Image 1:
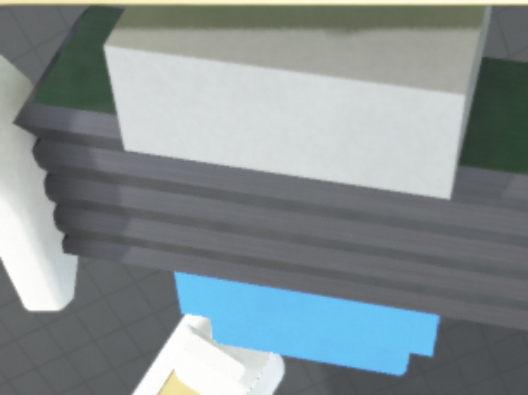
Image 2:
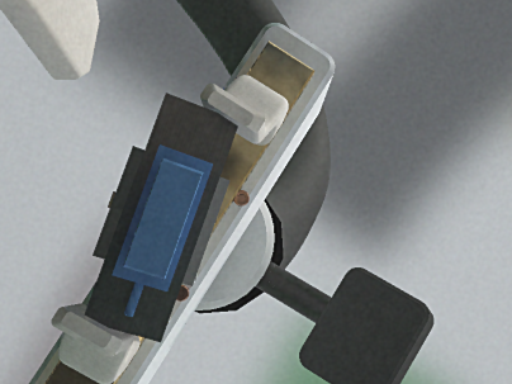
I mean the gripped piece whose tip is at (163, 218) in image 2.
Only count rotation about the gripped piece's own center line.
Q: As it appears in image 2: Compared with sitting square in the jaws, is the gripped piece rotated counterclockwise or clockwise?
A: counterclockwise
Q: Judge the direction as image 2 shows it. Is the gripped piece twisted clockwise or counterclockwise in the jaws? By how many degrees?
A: 12.8° counterclockwise
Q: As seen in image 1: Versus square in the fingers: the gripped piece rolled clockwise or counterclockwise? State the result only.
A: clockwise
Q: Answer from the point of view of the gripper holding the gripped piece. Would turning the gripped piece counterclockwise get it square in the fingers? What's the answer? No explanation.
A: yes
